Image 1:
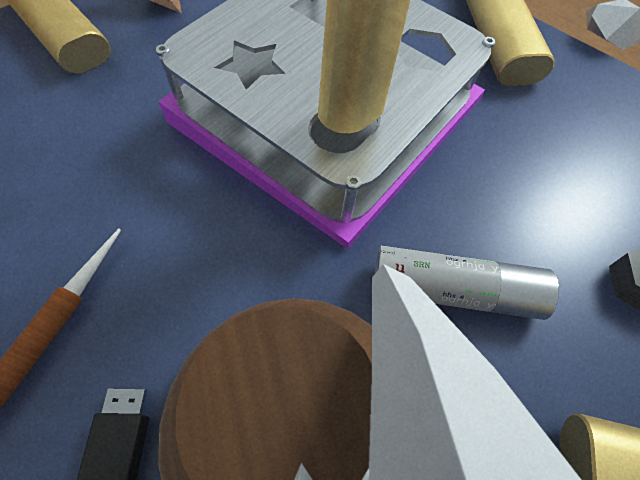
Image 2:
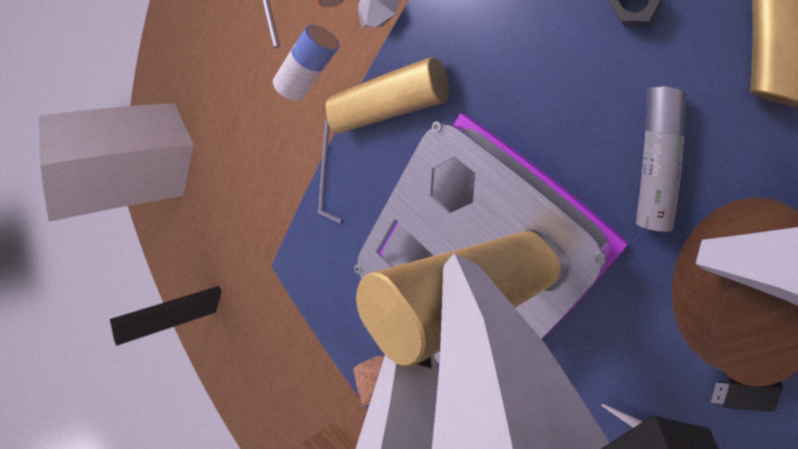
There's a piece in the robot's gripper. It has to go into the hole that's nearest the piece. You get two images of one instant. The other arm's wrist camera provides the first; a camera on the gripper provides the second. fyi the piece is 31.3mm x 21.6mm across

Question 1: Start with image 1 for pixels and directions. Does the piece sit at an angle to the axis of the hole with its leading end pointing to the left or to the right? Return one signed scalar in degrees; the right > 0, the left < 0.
0

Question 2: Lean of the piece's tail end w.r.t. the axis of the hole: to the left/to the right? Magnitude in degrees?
0°

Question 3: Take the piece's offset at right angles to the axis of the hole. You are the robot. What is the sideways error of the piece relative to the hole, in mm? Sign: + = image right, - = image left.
+1.9 mm
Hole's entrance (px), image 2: (539, 260)
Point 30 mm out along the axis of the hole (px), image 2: (520, 275)
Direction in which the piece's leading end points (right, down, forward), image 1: [-0.07, 0.55, 0.83]

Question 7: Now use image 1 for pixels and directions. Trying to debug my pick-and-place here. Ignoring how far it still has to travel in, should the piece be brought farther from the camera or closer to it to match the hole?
Closer

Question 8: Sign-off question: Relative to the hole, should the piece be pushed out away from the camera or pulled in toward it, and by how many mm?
In toward the camera, 1.1 mm
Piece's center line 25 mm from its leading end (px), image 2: (511, 269)
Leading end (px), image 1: (351, 111)

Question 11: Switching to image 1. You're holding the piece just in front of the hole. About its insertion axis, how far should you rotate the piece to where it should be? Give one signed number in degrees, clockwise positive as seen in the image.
-4°

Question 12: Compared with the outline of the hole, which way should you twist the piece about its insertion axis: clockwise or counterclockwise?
Twist it counterclockwise.
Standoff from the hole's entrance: 0.62 cm
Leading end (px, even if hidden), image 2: (534, 259)
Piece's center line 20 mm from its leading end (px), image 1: (358, 68)

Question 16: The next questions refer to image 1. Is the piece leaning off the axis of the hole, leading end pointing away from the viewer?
No

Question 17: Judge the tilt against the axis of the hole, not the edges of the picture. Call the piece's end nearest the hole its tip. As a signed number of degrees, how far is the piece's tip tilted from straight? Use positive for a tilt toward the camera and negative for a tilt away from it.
+7°
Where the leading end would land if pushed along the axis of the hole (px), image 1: (349, 122)
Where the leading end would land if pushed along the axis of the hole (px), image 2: (538, 256)
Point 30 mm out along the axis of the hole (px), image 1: (353, 66)
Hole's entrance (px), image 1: (344, 123)
